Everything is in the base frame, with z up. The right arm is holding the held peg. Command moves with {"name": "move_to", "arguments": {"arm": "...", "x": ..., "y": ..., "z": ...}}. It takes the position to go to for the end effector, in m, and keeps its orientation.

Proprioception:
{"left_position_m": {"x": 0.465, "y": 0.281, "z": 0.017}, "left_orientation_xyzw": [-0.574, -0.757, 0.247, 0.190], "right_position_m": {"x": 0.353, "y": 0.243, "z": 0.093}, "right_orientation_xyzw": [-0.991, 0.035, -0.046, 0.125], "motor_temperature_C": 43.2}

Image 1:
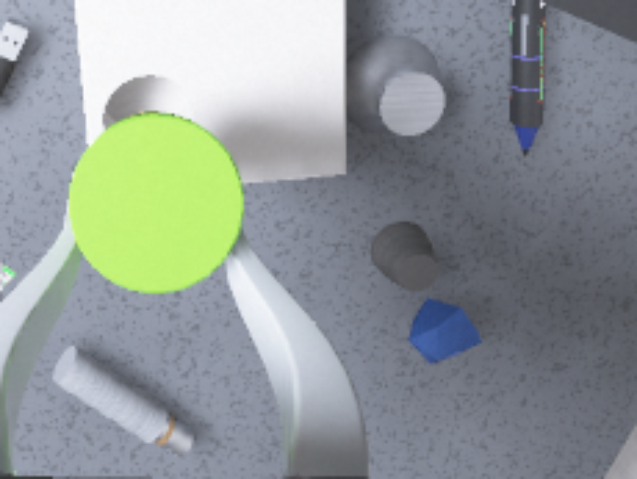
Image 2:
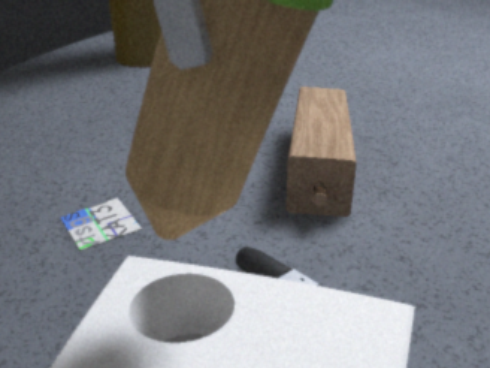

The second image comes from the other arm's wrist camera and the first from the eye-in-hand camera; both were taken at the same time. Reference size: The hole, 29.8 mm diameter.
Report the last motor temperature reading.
43.2 C
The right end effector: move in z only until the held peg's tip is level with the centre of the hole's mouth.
{"name": "move_to", "arguments": {"arm": "right", "x": 0.353, "y": 0.243, "z": 0.069}}
